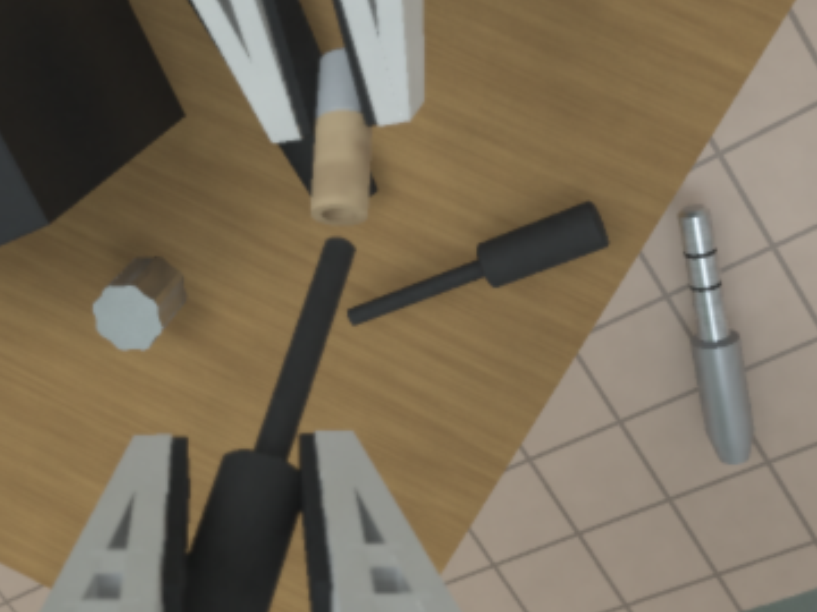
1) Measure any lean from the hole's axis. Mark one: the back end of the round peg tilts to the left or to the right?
left

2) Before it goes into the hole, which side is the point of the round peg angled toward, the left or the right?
It's angled toward the right.

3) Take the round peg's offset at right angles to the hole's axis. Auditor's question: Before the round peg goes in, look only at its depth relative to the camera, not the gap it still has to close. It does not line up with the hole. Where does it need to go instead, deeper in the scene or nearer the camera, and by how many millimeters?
Deeper in the scene, 3.1 mm

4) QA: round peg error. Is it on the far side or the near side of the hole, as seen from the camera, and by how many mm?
Near side, 3.1 mm

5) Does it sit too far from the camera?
No.

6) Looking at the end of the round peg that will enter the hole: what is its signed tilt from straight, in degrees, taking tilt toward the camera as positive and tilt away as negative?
-15°

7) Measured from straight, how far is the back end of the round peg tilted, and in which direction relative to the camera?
15°, toward the camera

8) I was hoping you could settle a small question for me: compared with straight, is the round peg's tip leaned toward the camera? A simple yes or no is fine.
No
